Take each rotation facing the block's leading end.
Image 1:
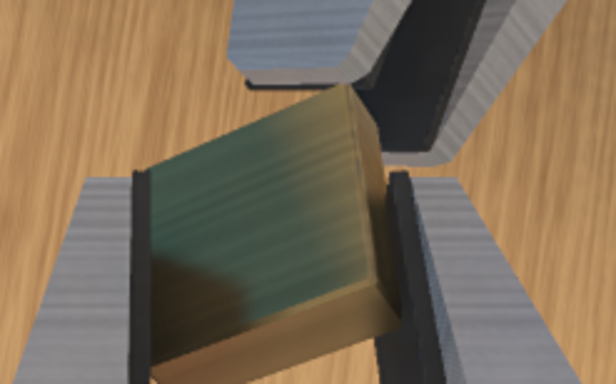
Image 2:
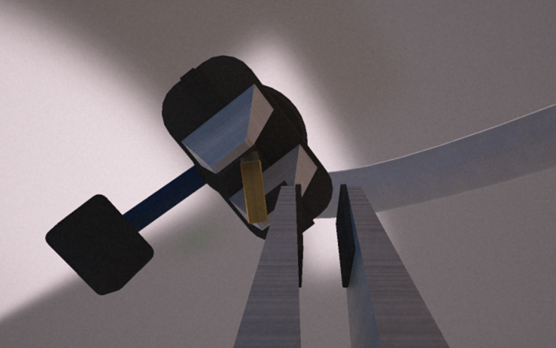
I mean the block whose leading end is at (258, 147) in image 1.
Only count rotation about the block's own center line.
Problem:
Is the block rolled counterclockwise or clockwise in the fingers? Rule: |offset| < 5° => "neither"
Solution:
Clockwise
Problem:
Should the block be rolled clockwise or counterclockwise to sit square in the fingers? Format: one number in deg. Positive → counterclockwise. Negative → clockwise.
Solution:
31
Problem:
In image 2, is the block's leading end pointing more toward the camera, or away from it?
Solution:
Toward
